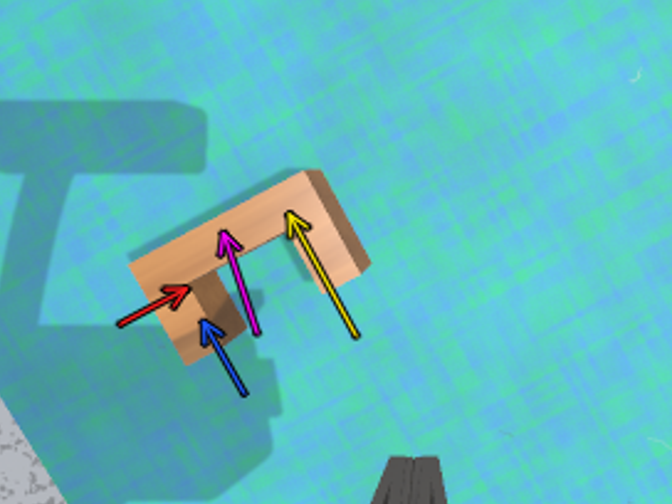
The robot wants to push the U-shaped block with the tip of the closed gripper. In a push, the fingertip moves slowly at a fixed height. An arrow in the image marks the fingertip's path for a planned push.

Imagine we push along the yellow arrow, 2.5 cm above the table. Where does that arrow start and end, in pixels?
From [356, 335] to [289, 214]

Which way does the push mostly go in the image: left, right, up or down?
up

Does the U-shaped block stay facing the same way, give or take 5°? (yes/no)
no
